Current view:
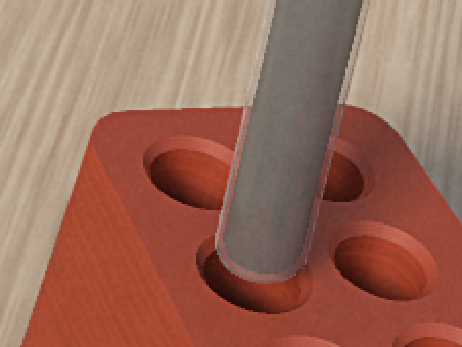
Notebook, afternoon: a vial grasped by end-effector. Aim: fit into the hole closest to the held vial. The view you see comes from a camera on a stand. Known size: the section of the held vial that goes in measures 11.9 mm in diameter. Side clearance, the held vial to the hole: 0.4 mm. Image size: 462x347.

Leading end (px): (259, 255)
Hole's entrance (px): (254, 271)
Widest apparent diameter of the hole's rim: 101 px
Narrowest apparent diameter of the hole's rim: 64 px
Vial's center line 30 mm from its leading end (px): (307, 53)
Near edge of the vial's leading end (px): (249, 280)
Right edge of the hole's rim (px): (302, 288)
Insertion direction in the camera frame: [-0.33, 0.88, 0.35]
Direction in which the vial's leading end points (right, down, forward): [-0.22, 0.91, 0.35]
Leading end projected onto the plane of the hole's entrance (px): (254, 269)
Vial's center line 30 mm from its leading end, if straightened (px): (332, 61)

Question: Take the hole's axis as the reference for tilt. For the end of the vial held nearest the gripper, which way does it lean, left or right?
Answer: left

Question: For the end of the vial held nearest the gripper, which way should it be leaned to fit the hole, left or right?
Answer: right
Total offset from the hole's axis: 0 mm
